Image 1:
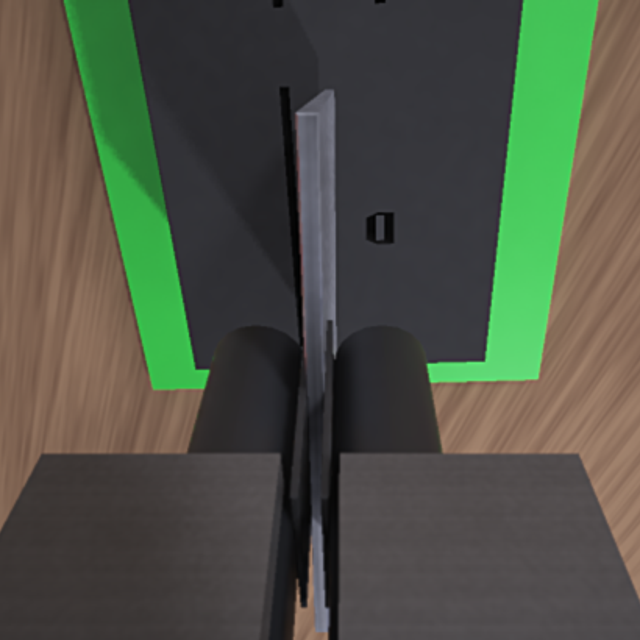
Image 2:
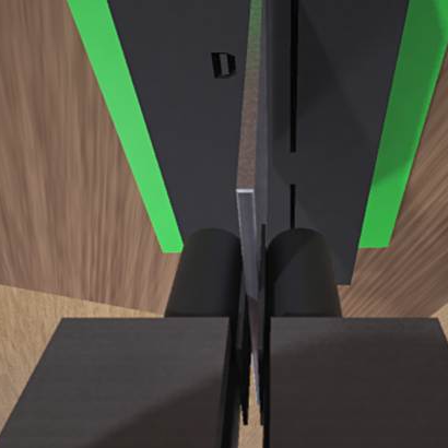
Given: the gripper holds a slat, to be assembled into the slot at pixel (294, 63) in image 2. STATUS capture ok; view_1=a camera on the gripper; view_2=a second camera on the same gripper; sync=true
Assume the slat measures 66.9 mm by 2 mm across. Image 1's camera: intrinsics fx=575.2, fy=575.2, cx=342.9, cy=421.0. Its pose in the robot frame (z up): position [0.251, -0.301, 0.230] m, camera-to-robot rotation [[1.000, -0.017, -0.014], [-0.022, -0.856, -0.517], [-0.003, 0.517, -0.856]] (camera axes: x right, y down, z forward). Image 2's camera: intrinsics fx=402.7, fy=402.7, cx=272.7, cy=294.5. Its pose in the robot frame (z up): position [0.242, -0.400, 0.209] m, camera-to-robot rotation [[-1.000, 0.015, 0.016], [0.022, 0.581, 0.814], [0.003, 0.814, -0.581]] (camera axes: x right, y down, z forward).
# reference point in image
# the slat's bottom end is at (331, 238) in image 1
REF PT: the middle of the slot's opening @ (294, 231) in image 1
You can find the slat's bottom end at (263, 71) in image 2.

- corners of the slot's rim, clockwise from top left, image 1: (279, 89), (289, 88), (307, 345), (299, 345)
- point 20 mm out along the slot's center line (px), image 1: (288, 250)
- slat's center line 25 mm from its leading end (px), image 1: (329, 265)
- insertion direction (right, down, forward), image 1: [0.00, -0.52, 0.86]
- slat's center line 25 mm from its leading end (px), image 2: (261, 115)
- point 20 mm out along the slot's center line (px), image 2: (296, 95)
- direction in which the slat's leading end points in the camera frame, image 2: [0.00, -0.82, 0.58]
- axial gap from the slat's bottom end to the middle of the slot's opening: 6.3 mm
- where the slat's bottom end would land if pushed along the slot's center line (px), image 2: (263, 62)
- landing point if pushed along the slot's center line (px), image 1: (332, 232)
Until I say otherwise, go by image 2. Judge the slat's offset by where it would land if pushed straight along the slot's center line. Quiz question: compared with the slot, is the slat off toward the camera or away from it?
Toward it
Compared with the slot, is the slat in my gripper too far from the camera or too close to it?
It's too close to the camera.
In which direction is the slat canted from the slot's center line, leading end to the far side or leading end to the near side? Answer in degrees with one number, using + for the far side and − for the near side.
-0.1
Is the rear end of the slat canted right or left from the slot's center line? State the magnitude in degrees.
left, 0.2 deg
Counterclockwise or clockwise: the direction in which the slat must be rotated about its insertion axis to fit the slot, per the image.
counterclockwise
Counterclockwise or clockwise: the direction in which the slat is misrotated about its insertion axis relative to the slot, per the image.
clockwise
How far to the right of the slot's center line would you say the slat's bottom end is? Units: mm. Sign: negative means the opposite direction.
-10.0
